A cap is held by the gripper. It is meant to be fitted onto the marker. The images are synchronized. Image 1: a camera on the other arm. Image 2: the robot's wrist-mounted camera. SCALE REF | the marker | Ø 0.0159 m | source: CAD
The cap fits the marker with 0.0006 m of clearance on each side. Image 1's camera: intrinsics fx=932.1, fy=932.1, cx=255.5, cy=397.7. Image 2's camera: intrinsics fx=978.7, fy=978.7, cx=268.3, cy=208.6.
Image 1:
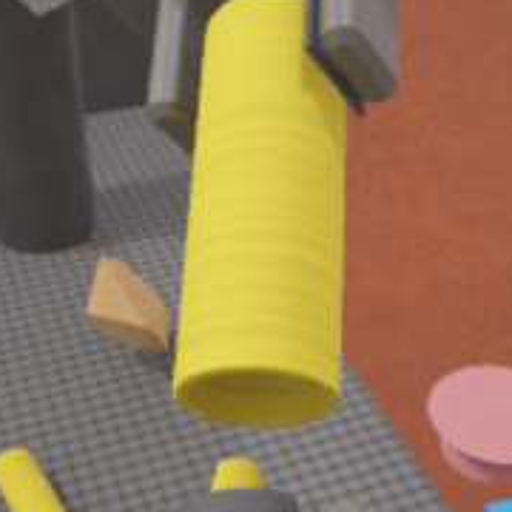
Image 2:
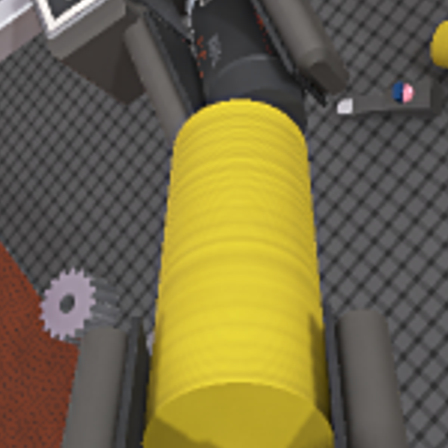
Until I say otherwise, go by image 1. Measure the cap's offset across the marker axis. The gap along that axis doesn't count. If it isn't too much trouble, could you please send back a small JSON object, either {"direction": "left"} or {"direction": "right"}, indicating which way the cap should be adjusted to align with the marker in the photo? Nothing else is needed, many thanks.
{"direction": "left"}
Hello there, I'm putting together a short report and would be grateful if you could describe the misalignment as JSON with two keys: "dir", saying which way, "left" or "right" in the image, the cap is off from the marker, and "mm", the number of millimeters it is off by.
{"dir": "right", "mm": 2.7}
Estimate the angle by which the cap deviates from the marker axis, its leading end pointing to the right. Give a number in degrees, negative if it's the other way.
-6
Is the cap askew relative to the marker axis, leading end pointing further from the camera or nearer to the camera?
further
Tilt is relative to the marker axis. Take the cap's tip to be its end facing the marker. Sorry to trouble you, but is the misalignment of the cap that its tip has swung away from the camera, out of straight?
Yes
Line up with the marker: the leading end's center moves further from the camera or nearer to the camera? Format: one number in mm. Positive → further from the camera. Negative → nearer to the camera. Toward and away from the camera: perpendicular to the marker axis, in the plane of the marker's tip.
+5.1
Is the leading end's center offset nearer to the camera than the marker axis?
yes
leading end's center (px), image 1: (256, 400)
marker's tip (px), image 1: (237, 466)
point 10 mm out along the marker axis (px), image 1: (233, 393)
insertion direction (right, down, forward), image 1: [0.05, 0.90, -0.43]
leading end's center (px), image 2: (240, 157)
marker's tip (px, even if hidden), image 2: (268, 145)
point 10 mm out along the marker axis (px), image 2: (278, 181)
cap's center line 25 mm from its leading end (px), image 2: (239, 265)
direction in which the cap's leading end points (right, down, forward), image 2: [-0.02, -0.60, 0.80]
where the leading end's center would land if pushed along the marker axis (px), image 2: (235, 134)
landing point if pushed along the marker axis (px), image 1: (259, 449)
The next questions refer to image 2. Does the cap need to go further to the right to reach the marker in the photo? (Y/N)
Y
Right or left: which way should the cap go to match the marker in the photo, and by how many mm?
Right, 4.6 mm
